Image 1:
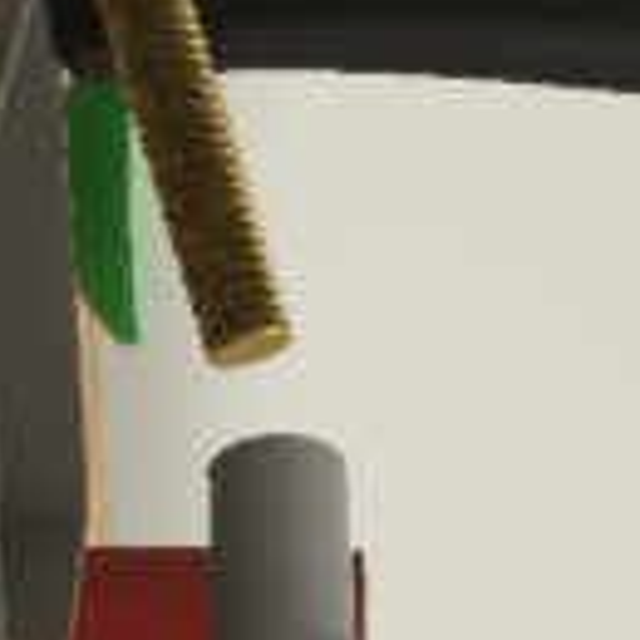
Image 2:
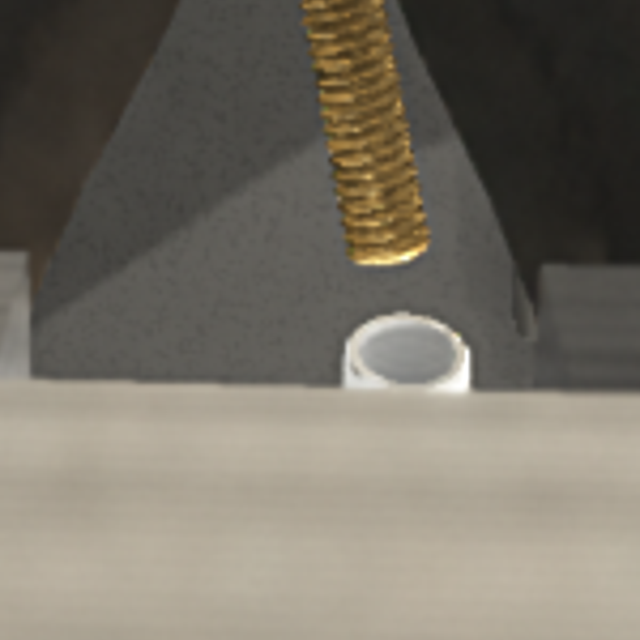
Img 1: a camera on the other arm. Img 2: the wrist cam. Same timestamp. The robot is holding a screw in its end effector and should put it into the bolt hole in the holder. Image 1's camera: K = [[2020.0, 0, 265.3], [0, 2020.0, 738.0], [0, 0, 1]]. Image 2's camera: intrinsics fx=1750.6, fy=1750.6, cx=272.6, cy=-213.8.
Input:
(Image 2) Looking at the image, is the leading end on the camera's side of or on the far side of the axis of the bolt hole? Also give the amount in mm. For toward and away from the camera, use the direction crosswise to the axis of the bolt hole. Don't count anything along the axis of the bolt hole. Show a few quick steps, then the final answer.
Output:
Image 2: leading end at (388, 249), bolt hole at (407, 351)
Image 1: leading end at (251, 350), bolt hole at (277, 465)
Let g be the gap along the axis, d the offset away from image 2's camera, and s the offset to the right in image 2
s ≈ -2.1 mm
In image 2 it looks 8.7 mm out along the axis: 0.78 g + 0.62 d = 8.7
In image 1 it looks -1.8 mm across the axis (right is positive): -1.0 d - 0.01 s = -1.8
Solving: g = 9.7 mm, d = 1.8 mm
So: far side, 1.8 mm
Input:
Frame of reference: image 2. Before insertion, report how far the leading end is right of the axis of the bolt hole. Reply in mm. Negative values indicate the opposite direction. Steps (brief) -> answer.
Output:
Leading end at (388, 249), bolt hole at (407, 351)
Gap along the axis ≈ 9.6 mm
Pushed straight in, it lands at (384, 336)
Its miss has a component of 23.0 px left
Scale that way ≈ 10.86 px/mm
Offset = 23.0 / 10.86 = 2.1 mm
So: -2.1
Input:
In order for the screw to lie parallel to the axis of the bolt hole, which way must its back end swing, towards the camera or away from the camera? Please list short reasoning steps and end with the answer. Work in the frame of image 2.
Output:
If it were straight, the screw would be seen about 54° from end-on
It's seen about 70° from end-on
Its back end leans 70 - 54 = 16° away from the camera, so its leading end points towards the camera
So: towards
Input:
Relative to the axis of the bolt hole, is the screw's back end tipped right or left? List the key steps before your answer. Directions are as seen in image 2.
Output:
Leading end at (388, 249)
20 mm back along its center line: (348, 36)
If it were straight, that would be at (397, 56)
The difference has a component of 50.9 px left
At about 11.32 px/mm, that's 50.9 / 11.32 = 4.5 mm
Its back end leans asin(4.5 / 20) = 13° that way, so its leading end points right
So: left
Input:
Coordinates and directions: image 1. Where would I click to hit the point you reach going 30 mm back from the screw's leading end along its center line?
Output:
(151, 21)
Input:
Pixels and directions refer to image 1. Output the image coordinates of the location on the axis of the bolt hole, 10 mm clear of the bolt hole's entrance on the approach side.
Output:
(274, 359)
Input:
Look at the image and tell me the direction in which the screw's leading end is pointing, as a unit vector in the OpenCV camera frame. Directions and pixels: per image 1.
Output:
[0.28, 0.95, -0.12]
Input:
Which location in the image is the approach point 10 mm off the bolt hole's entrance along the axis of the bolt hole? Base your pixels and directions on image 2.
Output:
(411, 260)
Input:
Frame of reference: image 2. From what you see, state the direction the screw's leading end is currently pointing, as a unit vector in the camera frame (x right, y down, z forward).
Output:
[0.18, 0.98, 0.08]
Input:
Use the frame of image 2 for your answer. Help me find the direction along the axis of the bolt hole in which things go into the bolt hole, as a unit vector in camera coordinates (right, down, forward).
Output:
[-0.02, 0.93, 0.36]
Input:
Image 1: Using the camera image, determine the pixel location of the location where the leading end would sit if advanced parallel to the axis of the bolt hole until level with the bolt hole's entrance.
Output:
(254, 453)
